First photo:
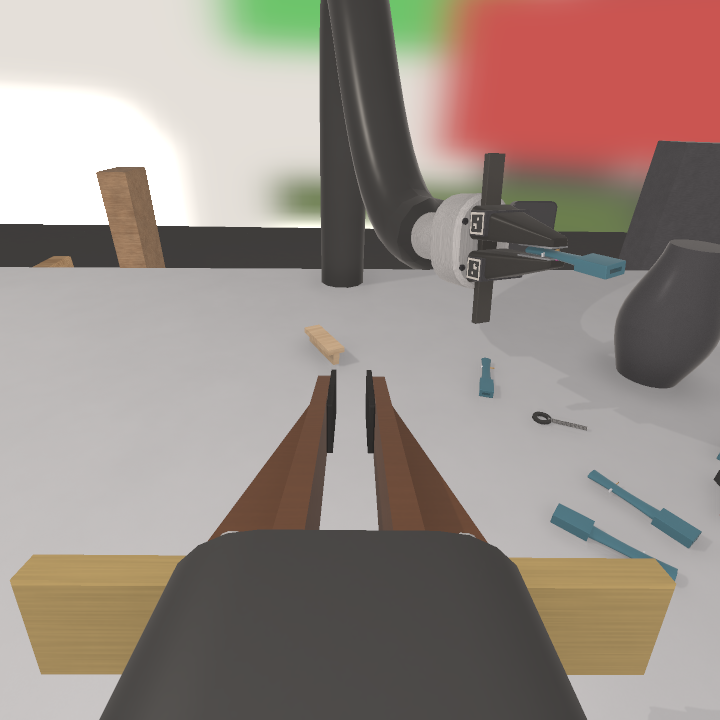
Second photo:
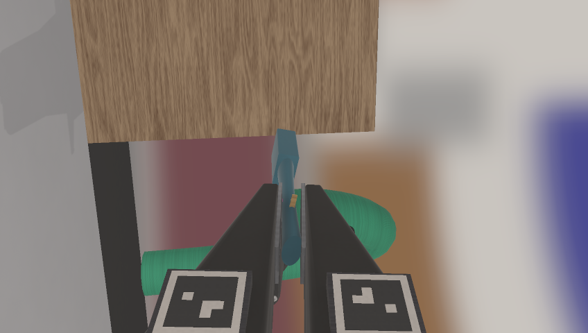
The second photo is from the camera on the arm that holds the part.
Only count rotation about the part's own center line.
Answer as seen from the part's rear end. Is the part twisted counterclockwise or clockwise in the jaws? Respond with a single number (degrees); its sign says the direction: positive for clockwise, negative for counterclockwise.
10
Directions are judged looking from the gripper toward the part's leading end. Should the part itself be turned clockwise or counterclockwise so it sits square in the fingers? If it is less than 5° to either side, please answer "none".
Counterclockwise
